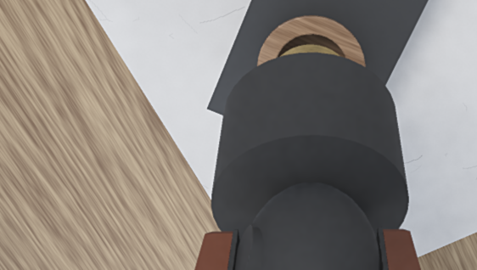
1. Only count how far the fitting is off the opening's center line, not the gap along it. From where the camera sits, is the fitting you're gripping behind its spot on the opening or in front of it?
In front

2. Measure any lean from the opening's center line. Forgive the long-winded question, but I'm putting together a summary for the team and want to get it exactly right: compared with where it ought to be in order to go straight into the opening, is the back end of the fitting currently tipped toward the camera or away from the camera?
Away

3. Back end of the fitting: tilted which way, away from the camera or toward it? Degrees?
Away from the camera, 18.8°

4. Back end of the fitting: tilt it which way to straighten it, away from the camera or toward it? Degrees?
Toward the camera, 18.8°

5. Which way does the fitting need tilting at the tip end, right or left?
Right
